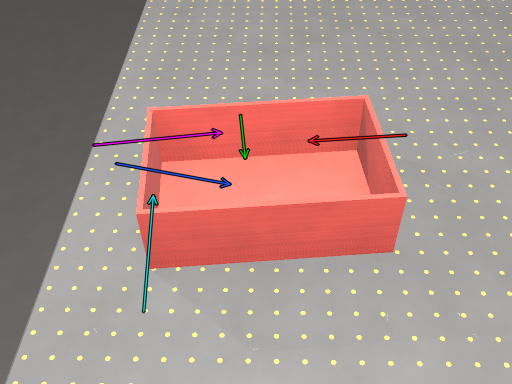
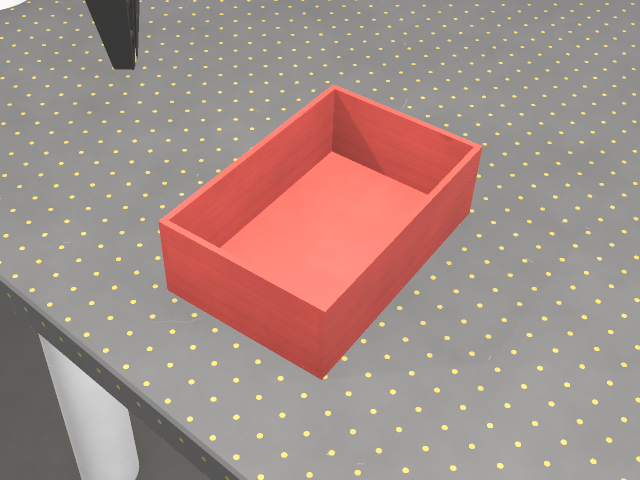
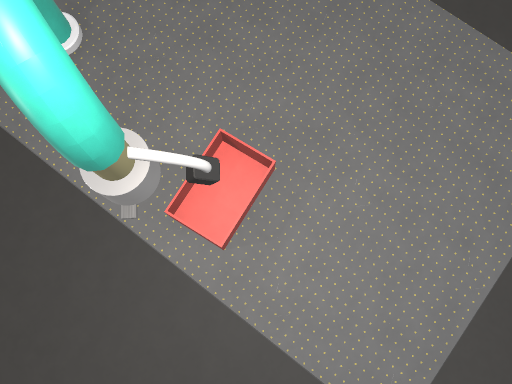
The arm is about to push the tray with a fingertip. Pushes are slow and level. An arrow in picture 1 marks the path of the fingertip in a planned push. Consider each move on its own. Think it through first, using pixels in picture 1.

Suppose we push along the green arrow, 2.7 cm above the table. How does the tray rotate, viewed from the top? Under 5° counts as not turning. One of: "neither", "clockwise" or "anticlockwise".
Center of mass: (265, 184)
Path: (240, 115) to (245, 157)
Looking along the push, its line passes 1.4 cm right of the center of mass.
Pushing on the right turns it counterclockwise.
Answer: anticlockwise

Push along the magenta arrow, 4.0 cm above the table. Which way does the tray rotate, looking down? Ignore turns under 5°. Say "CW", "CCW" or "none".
Center of mass: (265, 184)
Path: (93, 145) to (220, 132)
Looking along the push, its line passes 4.4 cm left of the center of mass.
Pushing on the left turns it clockwise.
Answer: CW

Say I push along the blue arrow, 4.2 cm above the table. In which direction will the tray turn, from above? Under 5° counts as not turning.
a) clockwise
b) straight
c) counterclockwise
Center of mass: (265, 184)
Path: (116, 163) to (229, 184)
Looking along the push, its line passes 2.8 cm right of the center of mass.
Pushing on the right turns it counterclockwise.
Answer: c

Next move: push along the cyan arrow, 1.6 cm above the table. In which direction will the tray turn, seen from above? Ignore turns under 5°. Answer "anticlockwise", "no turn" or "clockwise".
Center of mass: (265, 184)
Path: (143, 311) to (153, 195)
Looking along the push, its line passes 8.6 cm left of the center of mass.
Pushing on the left turns it clockwise.
Answer: clockwise
